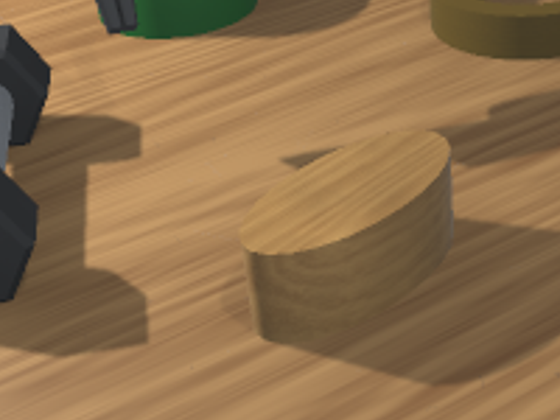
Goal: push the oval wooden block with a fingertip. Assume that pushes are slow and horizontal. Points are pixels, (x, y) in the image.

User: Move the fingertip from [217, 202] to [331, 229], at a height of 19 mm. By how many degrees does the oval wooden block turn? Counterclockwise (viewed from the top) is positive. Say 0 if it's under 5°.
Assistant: 0

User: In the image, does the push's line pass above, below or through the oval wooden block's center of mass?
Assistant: Through it

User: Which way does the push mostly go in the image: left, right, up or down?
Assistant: right
